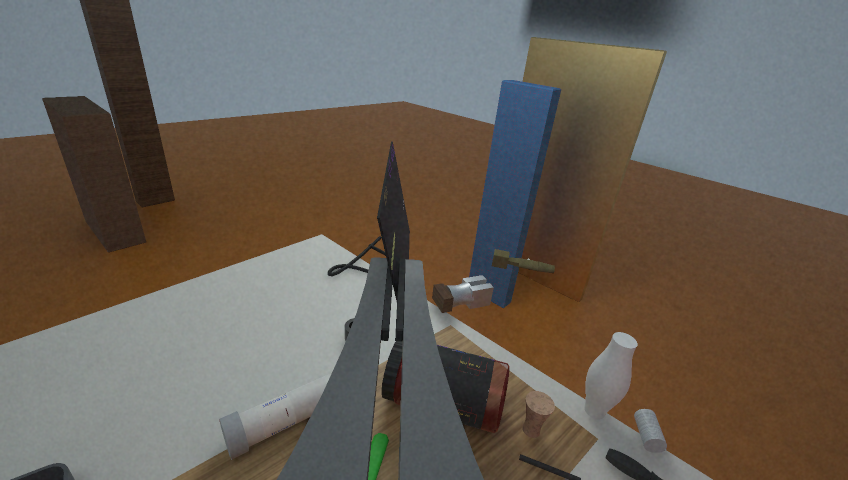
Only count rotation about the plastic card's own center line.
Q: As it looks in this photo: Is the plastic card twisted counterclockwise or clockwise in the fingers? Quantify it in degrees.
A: Counterclockwise, 13°
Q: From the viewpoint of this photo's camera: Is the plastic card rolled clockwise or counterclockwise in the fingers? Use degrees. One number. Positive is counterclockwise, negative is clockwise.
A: 13
